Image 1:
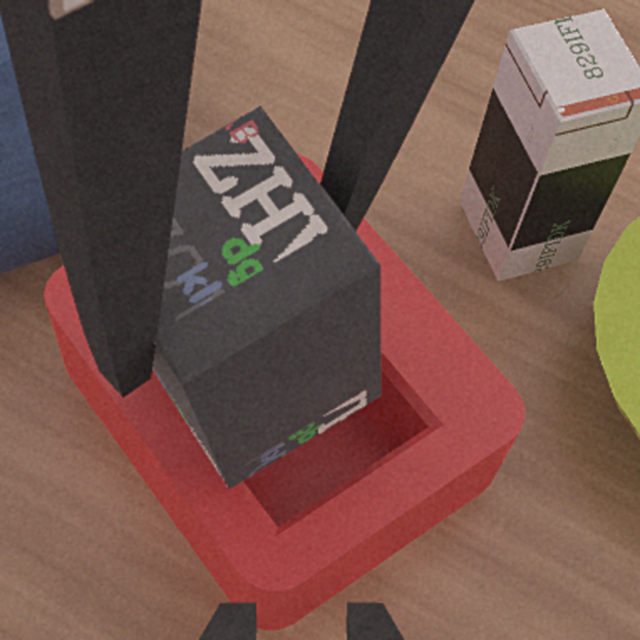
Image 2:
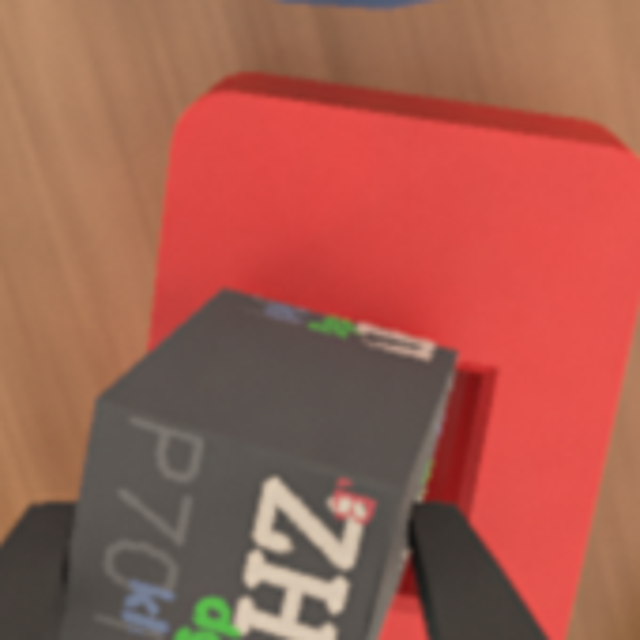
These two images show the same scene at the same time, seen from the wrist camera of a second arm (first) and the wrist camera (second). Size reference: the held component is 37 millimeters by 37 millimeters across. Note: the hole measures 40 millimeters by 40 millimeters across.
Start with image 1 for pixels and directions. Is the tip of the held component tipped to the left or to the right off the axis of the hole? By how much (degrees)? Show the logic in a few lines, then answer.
Tip at [259, 374]
50 mm back along its center line: [227, 255]
If it were straight, that would be at [264, 231]
The difference has a component of 34.5 px to the left
At about 5.95 px/mm, that's 34.5 / 5.95 = 5.8 mm
Its rear end leans asin(5.8 / 50) = 7° that way, so its tip points to the right
=> right, 7°

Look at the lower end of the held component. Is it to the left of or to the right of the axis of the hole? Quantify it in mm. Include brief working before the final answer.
Tip at [259, 374], hole at [299, 401]
Gap along the axis ≈ 3.4 mm
Pushed straight in, it lands at [259, 382]
Its miss has a component of 41.6 px to the left
Scale that way ≈ 4.67 px/mm
Offset = 41.6 / 4.67 = 8.9 mm
=> left, 8.9 mm

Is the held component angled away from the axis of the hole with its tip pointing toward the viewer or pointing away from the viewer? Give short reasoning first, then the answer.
Tip at [259, 374]
50 mm back along its center line: [227, 255]
If it were straight, that would be at [264, 231]
The difference has a component of 24.7 px toward the viewer
At about 4.93 px/mm, that's 24.7 / 4.93 = 5.0 mm
Its rear end leans asin(5.0 / 50) = 6° that way, so its tip points away from the viewer
=> away

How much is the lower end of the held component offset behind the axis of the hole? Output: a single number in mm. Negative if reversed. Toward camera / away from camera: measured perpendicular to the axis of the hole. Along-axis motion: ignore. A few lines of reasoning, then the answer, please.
Image 1: tip at [259, 374], hole at [299, 401]
Image 2: tip at [314, 428], hole at [336, 475]
Let g be the gap along the axis, d the offset away from image 1's camera, and s the offset to the right in image 1
s ≈ -8.9 mm
In image 1 it looks 4.6 mm out along the axis: 0.46 g + 0.89 d + 0.04 s = 4.6
In image 2 it looks -6.8 mm out along the axis: 0.39 g - 0.68 d + 0.62 s = -6.8
Solving: g = 3.4 mm, d = 3.8 mm
=> 3.8

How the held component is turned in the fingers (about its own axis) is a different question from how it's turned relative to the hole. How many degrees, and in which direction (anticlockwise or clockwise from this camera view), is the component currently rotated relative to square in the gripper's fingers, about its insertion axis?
12°, clockwise

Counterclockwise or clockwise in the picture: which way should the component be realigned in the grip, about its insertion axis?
counterclockwise

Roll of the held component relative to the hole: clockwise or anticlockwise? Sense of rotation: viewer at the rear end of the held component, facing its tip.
clockwise

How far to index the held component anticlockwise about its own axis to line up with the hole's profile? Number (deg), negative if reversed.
4
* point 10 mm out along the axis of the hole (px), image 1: [302, 378]
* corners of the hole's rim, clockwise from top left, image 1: [169, 379], [319, 290], [430, 422], [277, 523]
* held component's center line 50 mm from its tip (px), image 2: [228, 565]
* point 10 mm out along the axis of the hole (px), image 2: [333, 500]
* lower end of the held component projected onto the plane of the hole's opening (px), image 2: [315, 420]
